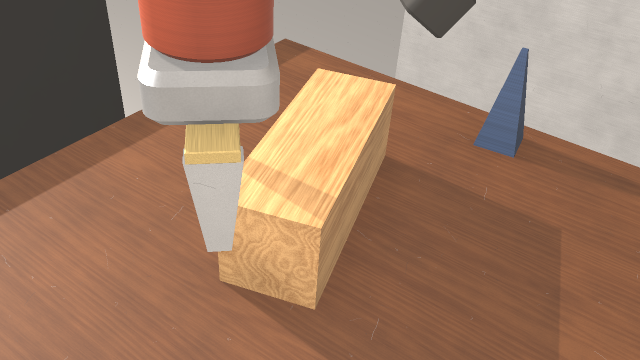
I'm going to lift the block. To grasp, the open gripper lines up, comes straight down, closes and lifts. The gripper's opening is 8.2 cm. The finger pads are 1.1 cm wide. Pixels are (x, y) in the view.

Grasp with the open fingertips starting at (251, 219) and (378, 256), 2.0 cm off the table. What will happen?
A finger hits the block on the way in.
